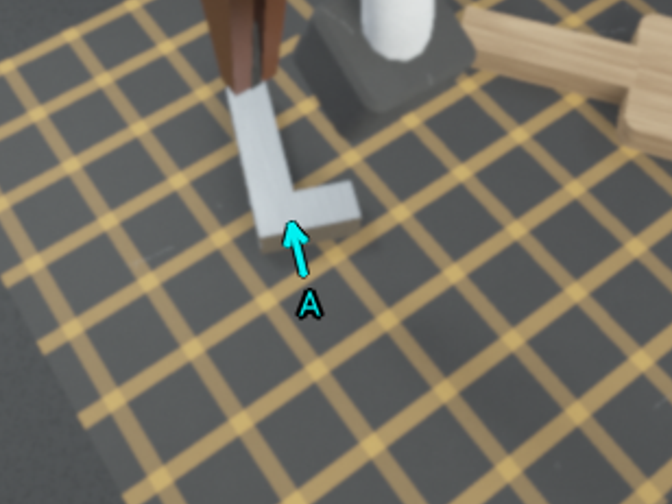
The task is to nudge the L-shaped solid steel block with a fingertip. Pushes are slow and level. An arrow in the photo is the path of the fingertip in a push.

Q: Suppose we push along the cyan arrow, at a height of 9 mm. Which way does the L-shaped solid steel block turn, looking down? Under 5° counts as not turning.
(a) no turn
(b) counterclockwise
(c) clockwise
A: a
